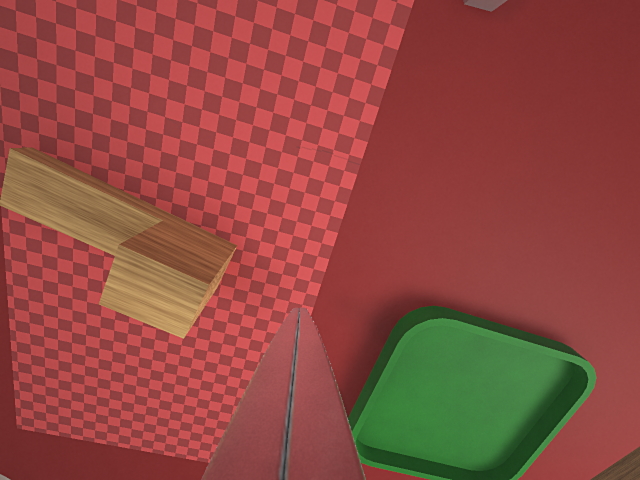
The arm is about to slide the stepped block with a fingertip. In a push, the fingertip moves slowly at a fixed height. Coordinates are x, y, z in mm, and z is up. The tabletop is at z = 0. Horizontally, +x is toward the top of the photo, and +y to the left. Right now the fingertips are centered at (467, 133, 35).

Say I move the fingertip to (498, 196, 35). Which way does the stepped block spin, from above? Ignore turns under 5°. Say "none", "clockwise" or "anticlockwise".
anticlockwise

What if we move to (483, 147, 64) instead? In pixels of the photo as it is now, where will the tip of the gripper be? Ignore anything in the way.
(264, 315)

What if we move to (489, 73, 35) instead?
(411, 274)

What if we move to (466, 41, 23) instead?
(453, 299)

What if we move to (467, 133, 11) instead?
(302, 289)

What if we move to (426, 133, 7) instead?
(303, 338)

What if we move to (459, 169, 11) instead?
(246, 300)
